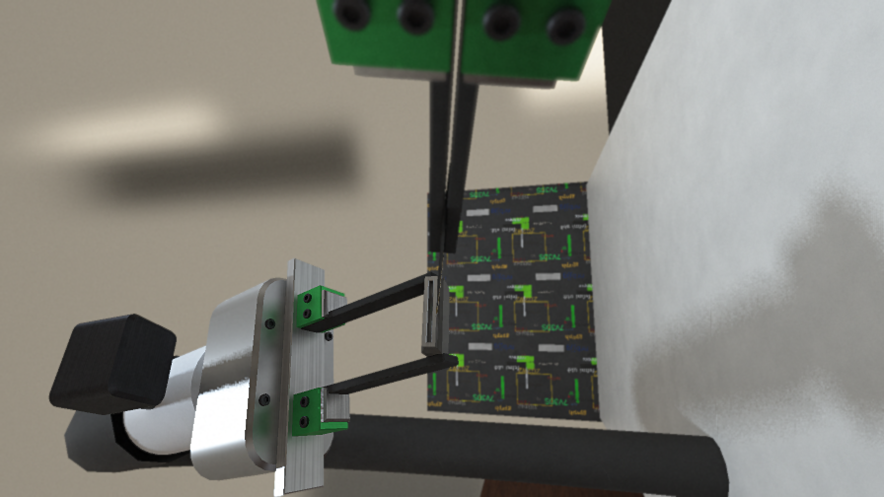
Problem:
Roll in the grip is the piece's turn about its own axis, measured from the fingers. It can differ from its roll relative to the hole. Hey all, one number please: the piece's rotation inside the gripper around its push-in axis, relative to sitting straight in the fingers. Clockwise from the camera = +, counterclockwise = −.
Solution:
2.2°
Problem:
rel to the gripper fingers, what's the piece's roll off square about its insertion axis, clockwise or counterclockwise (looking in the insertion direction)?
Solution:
clockwise
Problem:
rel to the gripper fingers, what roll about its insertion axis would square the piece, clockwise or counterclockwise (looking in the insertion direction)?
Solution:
counterclockwise
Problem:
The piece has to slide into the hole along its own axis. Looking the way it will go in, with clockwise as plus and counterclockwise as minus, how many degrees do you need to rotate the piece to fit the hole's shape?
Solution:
-4.0°
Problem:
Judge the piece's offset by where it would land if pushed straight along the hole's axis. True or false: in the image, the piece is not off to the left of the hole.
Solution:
True
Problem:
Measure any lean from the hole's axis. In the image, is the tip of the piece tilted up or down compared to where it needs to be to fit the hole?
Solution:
down
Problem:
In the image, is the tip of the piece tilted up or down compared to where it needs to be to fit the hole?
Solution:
down
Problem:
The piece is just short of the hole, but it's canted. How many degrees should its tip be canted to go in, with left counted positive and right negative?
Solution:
-10.7°
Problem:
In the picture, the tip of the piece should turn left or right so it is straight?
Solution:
right
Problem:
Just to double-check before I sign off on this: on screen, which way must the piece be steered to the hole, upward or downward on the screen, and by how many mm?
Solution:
Downward, 8 mm
